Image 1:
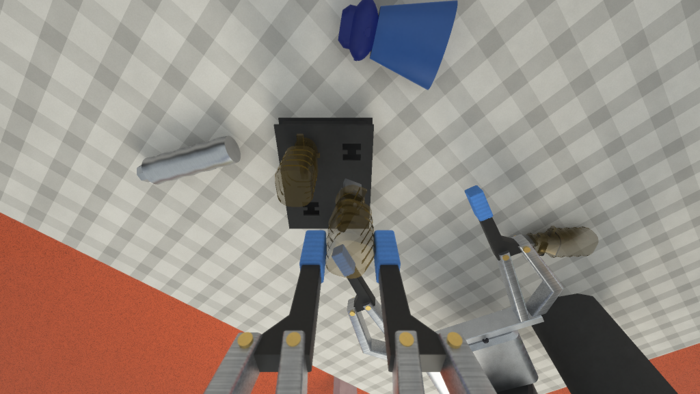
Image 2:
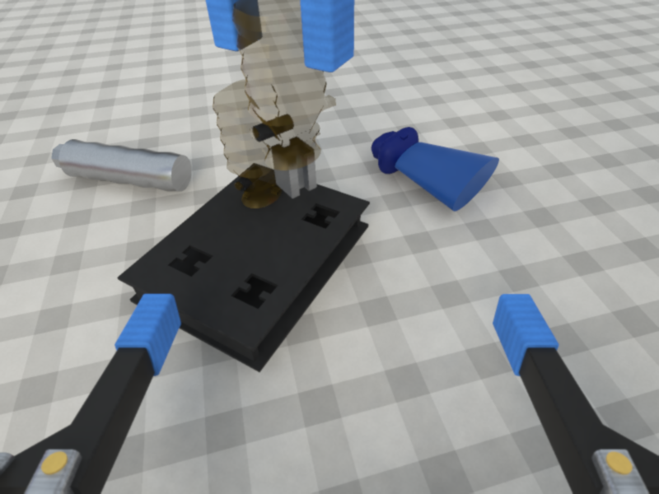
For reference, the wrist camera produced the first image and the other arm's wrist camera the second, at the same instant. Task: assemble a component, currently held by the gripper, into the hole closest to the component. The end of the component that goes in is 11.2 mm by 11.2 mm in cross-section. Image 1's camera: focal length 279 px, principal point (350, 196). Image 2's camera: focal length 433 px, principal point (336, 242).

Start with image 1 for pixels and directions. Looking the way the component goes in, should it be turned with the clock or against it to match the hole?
Against it

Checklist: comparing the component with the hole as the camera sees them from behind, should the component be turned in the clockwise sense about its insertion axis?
No

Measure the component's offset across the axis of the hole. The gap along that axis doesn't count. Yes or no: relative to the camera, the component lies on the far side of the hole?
Yes

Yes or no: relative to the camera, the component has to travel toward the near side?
Yes

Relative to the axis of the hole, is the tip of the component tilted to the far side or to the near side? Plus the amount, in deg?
0°

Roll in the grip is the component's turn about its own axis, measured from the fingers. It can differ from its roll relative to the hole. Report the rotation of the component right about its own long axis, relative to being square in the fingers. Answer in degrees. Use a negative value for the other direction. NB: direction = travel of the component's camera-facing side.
+23
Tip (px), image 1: (349, 187)
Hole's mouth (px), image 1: (351, 152)
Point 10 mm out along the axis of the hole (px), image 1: (351, 158)
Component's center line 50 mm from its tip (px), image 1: (349, 239)
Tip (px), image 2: (296, 186)
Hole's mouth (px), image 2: (320, 215)
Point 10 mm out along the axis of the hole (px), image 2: (319, 198)
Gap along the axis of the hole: 25 mm
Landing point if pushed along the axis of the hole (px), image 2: (301, 233)
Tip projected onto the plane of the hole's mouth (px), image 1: (349, 169)
